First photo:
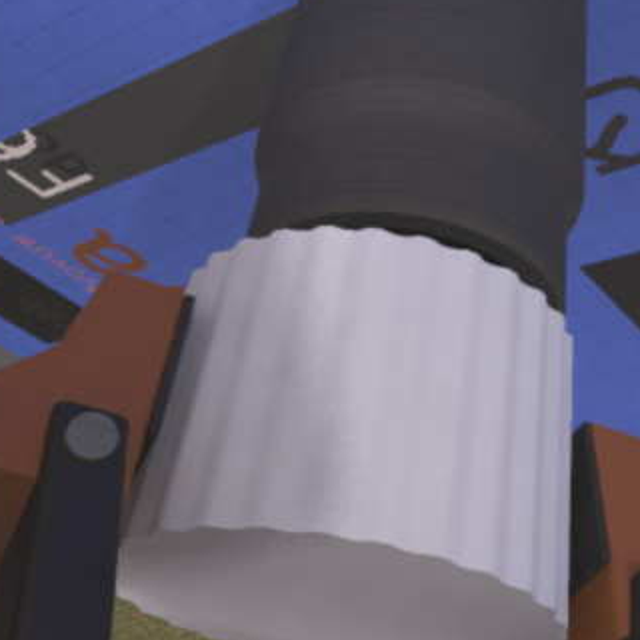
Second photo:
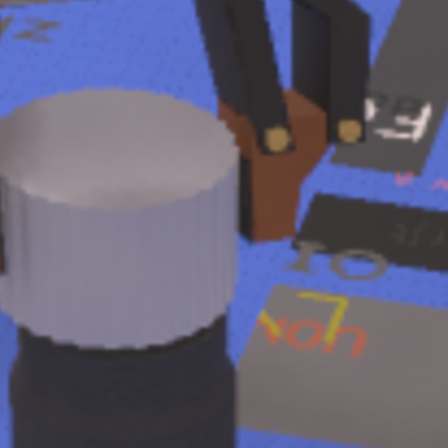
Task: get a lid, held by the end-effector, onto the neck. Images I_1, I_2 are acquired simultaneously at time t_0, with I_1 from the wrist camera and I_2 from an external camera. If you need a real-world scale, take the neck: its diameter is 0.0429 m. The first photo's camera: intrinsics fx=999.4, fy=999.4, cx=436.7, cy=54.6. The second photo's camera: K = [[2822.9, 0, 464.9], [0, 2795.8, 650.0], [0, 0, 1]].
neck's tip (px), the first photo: [399, 303]
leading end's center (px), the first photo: [377, 337]
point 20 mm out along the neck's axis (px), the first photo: [376, 456]
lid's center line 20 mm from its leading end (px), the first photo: [350, 499]
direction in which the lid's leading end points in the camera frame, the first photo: [0.11, -0.72, 0.68]
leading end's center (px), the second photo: [114, 283]
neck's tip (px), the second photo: [122, 301]
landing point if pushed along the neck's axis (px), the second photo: [114, 304]
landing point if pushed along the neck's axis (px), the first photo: [382, 301]
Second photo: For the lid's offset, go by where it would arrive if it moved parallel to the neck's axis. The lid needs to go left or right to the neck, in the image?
Right
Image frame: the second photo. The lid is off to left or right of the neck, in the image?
Left
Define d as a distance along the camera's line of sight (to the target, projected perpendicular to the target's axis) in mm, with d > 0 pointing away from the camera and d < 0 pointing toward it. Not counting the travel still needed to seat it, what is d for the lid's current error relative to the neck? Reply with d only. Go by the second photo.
-1.4
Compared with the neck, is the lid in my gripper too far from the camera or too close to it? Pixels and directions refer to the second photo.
It's too close to the camera.
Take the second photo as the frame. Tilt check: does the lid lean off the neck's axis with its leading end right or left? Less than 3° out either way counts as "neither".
neither
